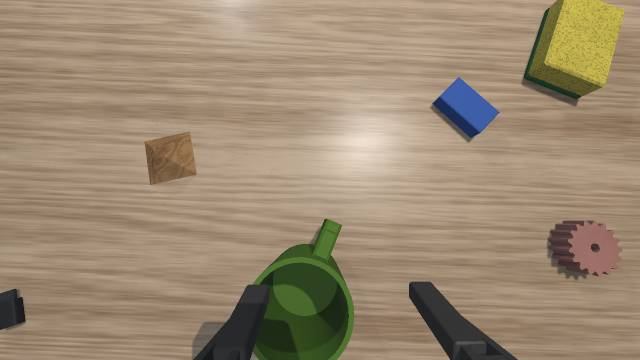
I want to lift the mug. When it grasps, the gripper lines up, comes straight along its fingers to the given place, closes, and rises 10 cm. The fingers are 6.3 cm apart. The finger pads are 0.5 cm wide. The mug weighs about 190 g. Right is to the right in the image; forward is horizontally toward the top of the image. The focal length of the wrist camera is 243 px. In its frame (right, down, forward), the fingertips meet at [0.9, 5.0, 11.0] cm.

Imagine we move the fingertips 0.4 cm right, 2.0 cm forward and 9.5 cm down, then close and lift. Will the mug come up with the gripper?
No

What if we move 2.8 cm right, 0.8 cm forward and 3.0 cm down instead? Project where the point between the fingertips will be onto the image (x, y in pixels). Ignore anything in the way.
[382, 260]

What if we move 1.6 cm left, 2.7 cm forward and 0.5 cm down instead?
[304, 229]

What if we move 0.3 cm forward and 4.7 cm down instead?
[332, 265]

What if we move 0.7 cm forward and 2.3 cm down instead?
[335, 265]

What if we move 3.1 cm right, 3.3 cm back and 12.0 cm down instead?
[361, 291]

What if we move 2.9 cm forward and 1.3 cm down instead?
[336, 224]

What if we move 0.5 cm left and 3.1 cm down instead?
[325, 275]
